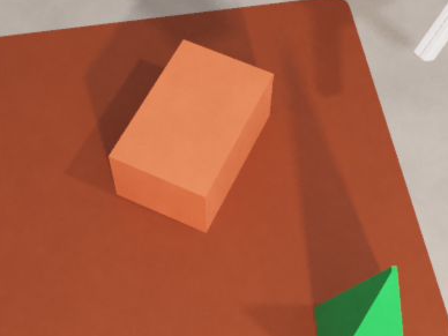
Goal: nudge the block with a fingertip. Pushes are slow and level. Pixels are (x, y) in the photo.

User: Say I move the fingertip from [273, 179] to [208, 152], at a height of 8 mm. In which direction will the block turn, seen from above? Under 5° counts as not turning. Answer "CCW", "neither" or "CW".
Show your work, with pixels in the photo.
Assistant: In the photo, it goes mostly left.
The center of mass is at [194, 134]. Projected to the push's height, it's at [195, 147].
The push's line passes through the center of mass.
Pushing left, through the center of mass, slides it with almost no turn.
Answer: neither
